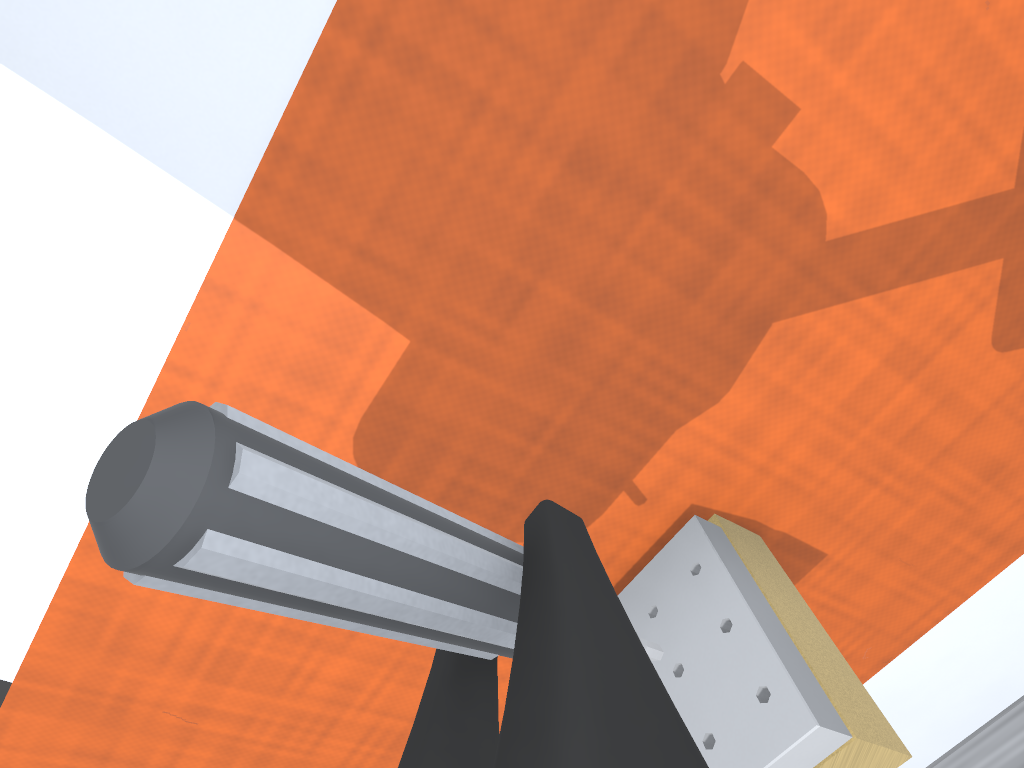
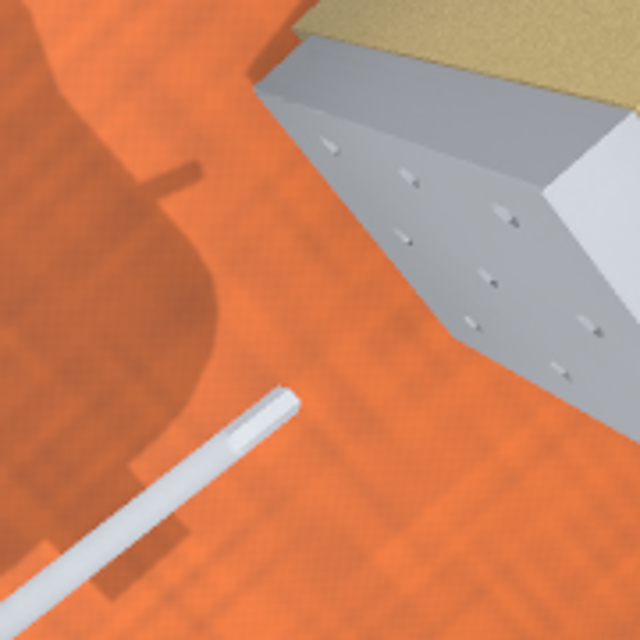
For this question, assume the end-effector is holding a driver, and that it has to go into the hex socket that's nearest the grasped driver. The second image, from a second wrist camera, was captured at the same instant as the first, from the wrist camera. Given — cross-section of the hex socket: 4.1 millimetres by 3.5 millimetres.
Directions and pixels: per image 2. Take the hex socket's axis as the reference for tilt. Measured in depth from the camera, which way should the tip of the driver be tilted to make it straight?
Toward the camera

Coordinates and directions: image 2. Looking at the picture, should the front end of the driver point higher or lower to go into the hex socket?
higher

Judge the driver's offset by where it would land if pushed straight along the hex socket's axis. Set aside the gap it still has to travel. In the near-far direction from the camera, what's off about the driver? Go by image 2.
It's too far from the camera.
